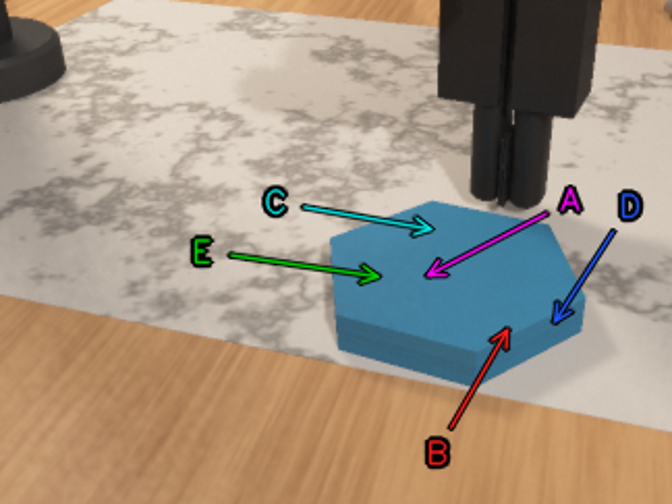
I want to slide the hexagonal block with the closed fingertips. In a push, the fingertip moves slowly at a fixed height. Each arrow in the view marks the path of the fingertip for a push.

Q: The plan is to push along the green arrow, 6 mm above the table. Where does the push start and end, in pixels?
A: From (230, 255) to (378, 276)

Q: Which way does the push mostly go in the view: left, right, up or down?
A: right

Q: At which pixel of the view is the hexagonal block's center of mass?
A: (450, 282)

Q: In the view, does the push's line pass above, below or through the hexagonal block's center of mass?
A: Through it

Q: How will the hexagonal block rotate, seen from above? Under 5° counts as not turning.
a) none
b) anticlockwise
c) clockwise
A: a
